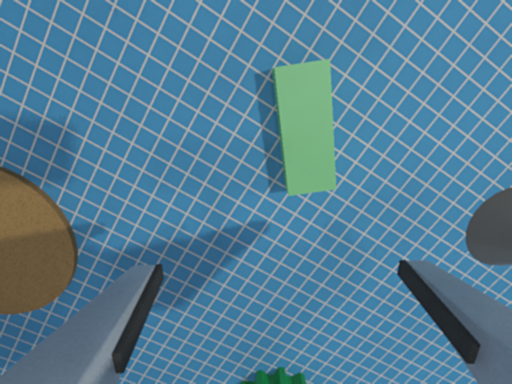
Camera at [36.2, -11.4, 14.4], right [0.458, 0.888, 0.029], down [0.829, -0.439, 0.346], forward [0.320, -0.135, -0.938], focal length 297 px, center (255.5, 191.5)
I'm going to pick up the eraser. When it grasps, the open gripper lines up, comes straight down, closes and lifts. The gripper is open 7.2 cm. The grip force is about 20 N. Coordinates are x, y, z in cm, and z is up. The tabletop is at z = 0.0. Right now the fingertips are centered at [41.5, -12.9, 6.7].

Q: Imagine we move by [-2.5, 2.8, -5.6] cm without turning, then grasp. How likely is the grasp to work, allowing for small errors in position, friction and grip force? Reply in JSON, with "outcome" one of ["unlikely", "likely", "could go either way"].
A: {"outcome": "could go either way"}

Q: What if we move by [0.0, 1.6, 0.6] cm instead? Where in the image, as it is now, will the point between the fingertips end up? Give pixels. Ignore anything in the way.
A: [336, 258]

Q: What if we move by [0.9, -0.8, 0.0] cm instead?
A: [270, 300]

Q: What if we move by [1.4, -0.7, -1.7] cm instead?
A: [276, 275]

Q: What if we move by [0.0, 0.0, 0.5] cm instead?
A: [283, 278]

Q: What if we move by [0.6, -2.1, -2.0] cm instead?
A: [233, 272]
